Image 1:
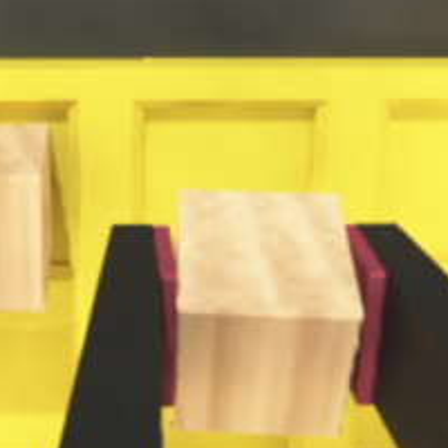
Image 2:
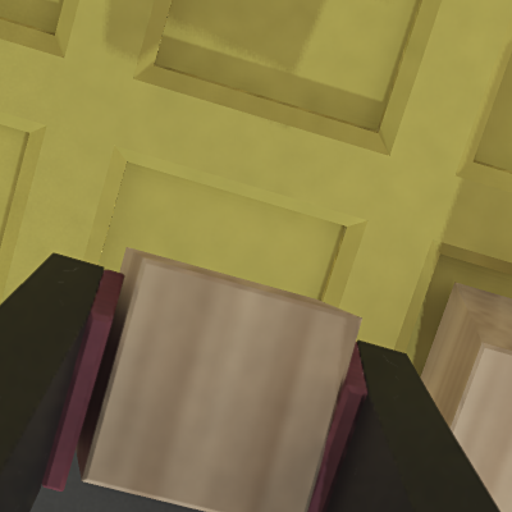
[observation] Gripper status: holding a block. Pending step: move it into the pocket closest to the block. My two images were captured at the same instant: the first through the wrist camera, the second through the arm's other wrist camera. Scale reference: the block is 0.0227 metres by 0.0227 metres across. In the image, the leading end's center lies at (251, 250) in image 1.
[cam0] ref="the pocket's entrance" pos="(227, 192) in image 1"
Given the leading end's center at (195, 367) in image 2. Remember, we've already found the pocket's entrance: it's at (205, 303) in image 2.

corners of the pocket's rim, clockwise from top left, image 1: (143, 111), (318, 110), (306, 268), (141, 269)
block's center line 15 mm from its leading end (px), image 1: (257, 321)
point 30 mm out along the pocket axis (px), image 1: (254, 270)
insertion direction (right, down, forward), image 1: [-0.03, -0.34, 0.94]
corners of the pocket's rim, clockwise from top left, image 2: (125, 164), (348, 230), (280, 434), (67, 375)
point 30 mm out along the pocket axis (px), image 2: (197, 385)
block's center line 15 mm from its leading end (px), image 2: (211, 385)
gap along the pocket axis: 23.9 mm
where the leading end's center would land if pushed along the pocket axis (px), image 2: (201, 304)
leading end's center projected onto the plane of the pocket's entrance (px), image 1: (230, 191)
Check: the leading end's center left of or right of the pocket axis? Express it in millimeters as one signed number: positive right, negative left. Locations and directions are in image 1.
0.5
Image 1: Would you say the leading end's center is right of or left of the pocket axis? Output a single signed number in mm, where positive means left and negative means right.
-0.5
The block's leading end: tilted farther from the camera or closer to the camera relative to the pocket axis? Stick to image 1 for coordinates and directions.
closer
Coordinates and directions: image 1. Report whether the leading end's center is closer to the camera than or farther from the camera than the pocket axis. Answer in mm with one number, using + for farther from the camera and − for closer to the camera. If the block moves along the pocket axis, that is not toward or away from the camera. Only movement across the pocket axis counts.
-0.1
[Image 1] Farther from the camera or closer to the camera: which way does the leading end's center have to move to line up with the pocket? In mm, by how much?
0.1 mm farther
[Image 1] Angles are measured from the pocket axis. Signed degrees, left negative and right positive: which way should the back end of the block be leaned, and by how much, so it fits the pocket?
+9.3°
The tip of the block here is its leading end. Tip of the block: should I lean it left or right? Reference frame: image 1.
Left.
